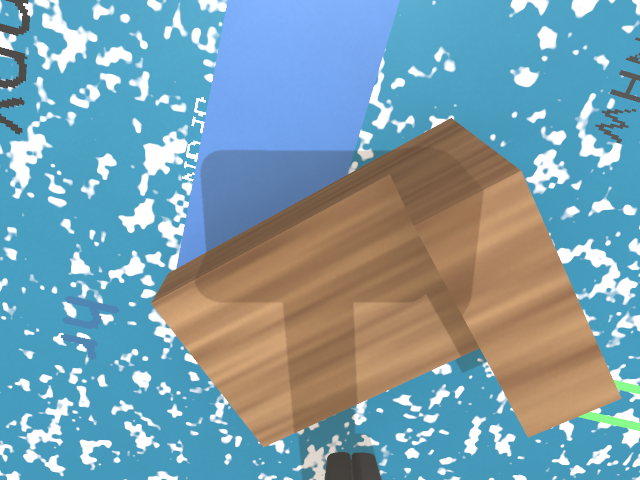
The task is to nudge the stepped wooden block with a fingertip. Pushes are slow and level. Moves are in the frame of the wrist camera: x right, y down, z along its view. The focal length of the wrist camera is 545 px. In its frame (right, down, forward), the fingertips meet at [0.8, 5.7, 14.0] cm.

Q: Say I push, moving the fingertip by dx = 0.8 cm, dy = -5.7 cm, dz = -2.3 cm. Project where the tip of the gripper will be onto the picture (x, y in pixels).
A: [393, 240]

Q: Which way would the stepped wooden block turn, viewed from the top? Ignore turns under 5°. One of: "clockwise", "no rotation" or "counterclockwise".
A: clockwise
